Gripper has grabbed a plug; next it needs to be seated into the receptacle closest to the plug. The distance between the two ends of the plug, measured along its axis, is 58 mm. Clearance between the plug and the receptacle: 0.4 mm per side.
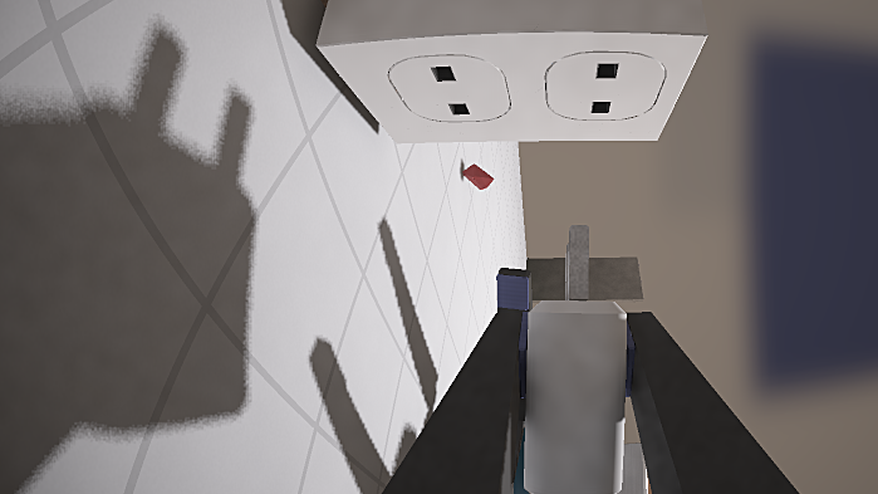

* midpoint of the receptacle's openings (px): (603, 90)
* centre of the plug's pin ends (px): (576, 236)
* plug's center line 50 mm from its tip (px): (571, 445)
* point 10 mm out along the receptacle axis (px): (605, 122)
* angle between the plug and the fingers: 61°
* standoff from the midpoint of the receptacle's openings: 43.9 mm
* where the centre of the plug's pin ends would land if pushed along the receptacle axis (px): (573, 75)
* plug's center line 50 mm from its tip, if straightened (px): (577, 445)
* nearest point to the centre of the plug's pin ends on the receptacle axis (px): (609, 242)
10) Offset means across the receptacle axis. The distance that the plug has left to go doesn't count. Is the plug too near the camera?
Yes
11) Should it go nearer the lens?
No
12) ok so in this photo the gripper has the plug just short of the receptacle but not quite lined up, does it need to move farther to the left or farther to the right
farther to the right
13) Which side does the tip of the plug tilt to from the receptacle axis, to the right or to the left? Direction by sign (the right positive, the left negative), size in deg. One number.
2
